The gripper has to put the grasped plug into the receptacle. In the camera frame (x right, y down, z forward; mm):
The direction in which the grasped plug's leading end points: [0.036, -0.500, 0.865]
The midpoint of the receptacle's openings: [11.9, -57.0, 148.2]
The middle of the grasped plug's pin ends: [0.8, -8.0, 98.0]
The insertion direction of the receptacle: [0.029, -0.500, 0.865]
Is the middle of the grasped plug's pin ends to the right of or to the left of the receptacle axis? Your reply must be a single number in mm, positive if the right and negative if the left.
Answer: -9
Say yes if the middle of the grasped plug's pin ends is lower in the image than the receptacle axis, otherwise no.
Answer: Yes
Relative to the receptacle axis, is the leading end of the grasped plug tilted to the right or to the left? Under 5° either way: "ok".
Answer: ok
